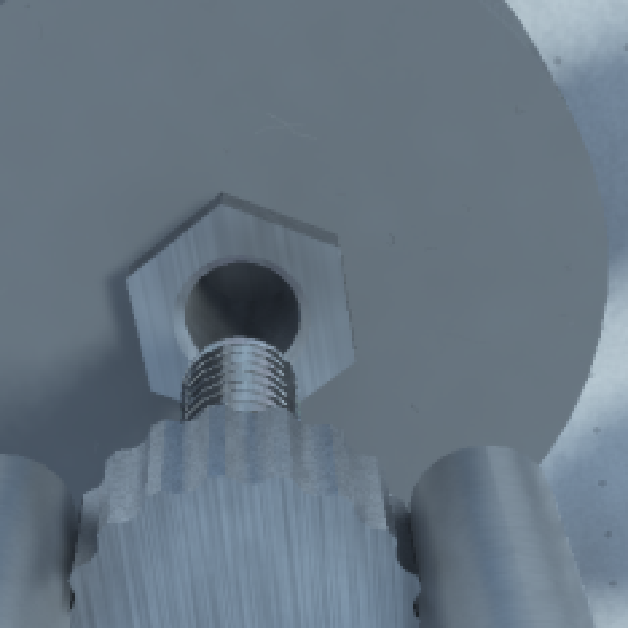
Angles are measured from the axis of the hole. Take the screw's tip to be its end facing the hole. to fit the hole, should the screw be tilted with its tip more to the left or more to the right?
right
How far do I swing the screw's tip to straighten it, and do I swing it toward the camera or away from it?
3°, away from the camera
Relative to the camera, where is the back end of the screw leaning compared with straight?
Away from the camera
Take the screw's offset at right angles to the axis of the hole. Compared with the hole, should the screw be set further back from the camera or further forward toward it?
Further forward
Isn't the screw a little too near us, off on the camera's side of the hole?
No
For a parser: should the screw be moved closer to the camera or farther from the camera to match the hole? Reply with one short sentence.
It should be moved closer to the camera.
